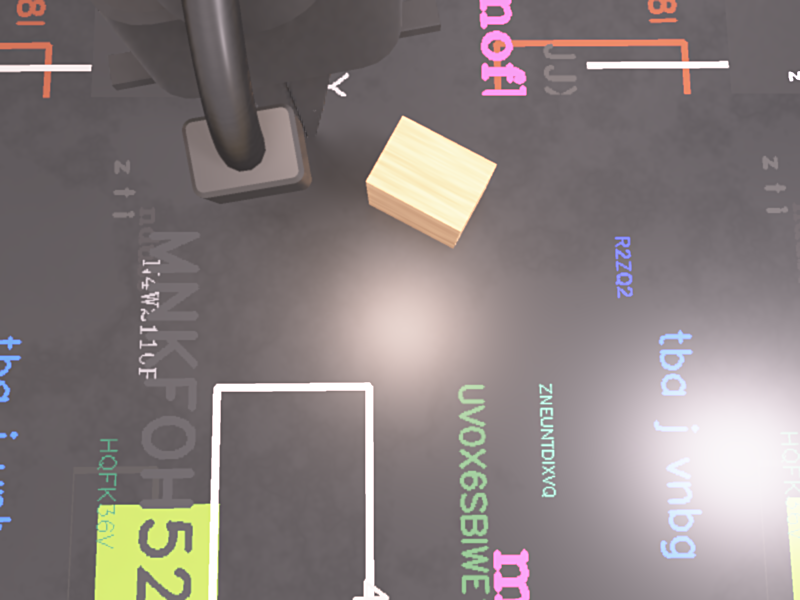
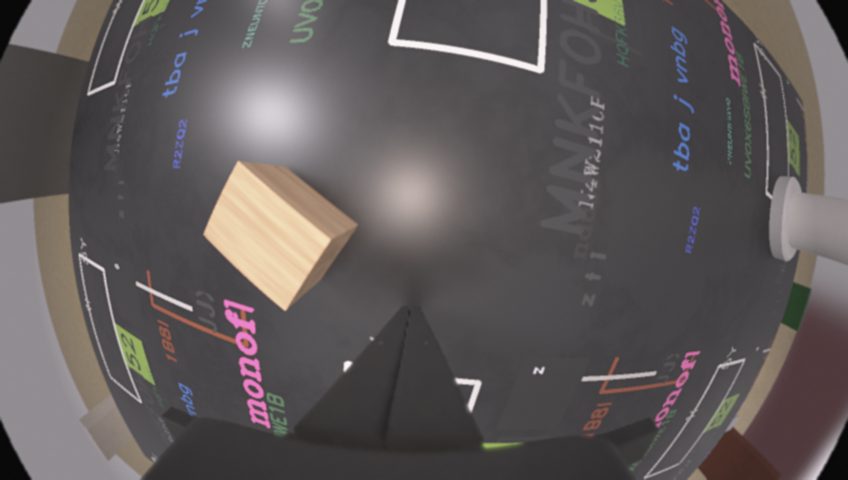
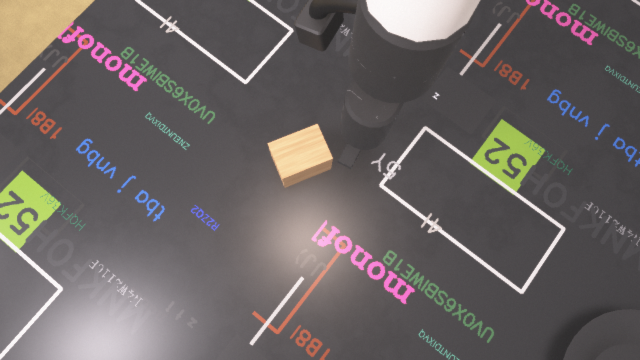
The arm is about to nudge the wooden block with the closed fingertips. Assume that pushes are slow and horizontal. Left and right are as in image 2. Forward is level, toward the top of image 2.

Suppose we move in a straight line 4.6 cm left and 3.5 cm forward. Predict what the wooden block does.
It slides along with almost no turn.
